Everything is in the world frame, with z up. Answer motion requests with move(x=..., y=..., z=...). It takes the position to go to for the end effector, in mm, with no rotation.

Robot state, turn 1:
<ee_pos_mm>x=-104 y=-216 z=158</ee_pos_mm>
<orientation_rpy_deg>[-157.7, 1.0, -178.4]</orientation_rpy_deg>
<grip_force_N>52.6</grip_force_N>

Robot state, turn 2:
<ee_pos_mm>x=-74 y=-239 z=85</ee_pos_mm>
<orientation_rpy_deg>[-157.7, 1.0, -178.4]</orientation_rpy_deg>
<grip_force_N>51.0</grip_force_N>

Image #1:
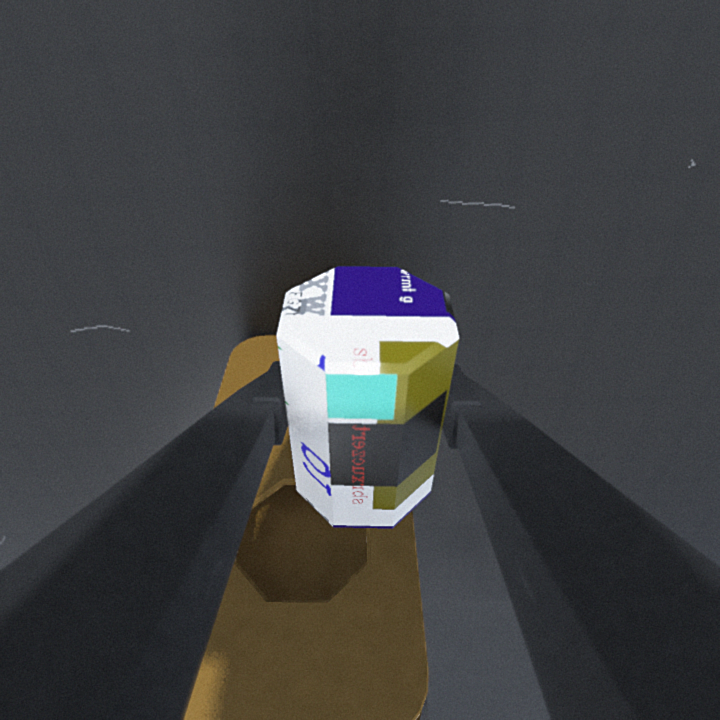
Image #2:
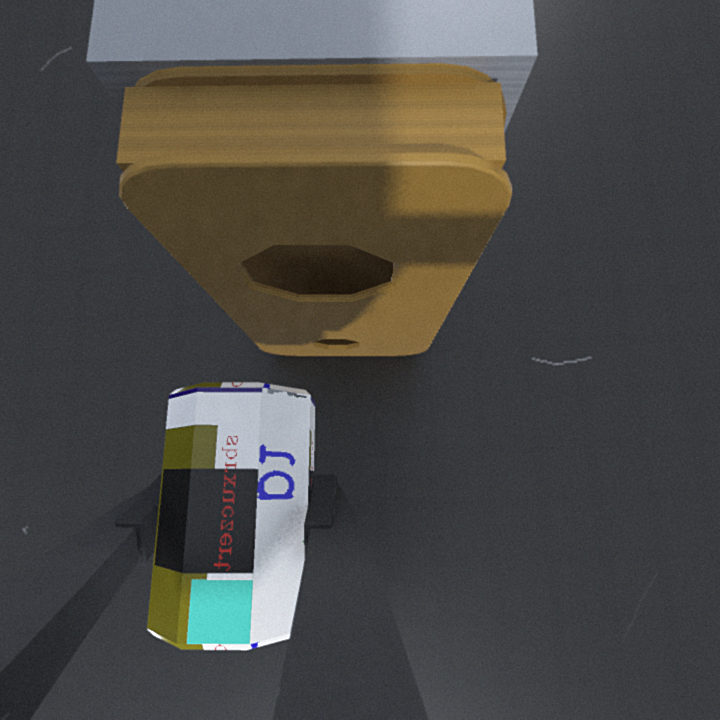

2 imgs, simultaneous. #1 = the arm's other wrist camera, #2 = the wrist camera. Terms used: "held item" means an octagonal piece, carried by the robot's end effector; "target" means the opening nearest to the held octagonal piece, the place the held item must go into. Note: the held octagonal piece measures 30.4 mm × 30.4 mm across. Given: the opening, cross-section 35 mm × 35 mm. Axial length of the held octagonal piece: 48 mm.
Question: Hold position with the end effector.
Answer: move(x=-74, y=-239, z=85)

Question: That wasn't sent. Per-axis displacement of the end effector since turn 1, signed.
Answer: x=30 y=-23 z=-73
